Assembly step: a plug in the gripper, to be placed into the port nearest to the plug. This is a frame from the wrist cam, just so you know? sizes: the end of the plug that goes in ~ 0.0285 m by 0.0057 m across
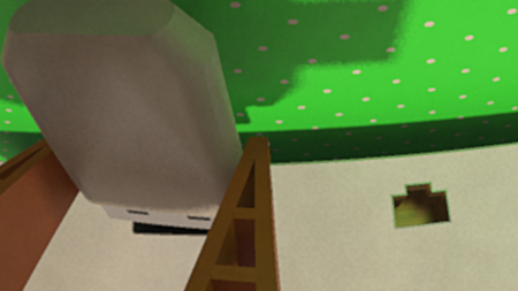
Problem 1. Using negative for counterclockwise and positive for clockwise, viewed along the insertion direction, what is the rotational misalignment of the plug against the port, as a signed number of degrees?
+5°

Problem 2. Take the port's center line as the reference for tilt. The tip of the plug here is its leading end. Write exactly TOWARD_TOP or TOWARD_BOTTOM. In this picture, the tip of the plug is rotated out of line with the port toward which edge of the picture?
TOWARD_BOTTOM

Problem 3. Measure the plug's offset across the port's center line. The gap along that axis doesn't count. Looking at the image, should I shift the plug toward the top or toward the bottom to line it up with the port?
Shift it toward the top of the image.

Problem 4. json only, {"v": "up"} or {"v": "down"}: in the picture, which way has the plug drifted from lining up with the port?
{"v": "down"}

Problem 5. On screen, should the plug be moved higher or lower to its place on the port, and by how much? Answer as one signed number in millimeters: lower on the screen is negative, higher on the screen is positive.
+1.0 mm

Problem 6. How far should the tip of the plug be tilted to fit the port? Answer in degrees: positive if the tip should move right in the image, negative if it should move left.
-2°

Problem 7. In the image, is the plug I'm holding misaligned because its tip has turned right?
Yes

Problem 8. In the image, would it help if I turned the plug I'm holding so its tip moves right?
No
